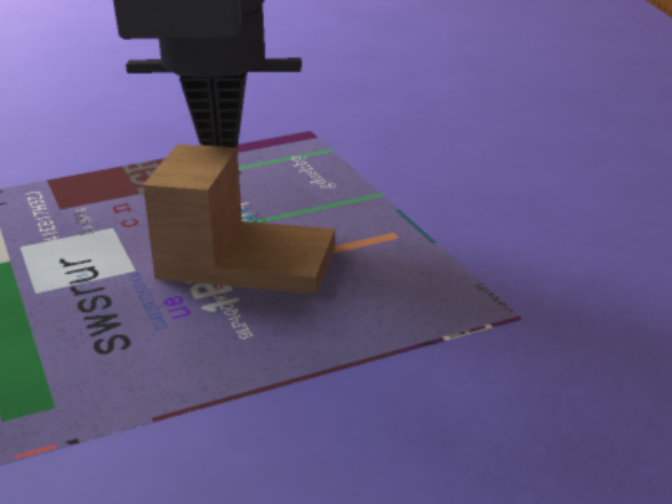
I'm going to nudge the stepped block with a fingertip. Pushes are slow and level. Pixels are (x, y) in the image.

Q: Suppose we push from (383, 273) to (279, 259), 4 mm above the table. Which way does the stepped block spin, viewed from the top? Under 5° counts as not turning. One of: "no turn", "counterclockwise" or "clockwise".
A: no turn
